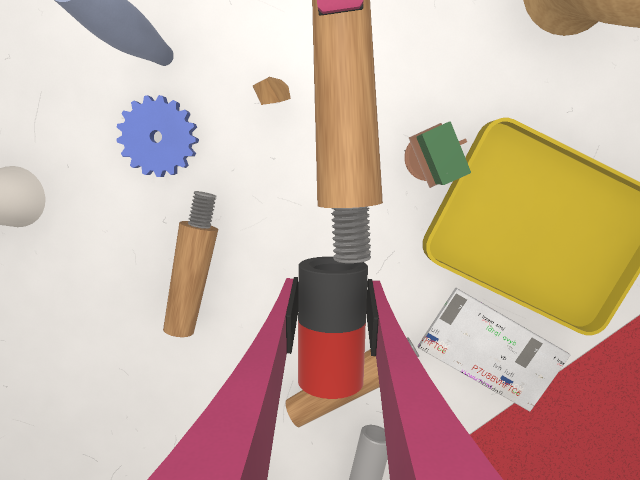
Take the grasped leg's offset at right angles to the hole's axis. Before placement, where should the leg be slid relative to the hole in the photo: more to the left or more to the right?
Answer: It should be slid more to the left.

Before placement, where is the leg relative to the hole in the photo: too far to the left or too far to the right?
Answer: It's too far to the right.

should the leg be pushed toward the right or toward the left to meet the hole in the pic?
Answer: toward the left

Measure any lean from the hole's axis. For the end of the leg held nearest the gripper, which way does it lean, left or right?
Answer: left

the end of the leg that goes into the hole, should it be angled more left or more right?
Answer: left

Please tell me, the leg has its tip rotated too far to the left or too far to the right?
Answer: Too far to the right.
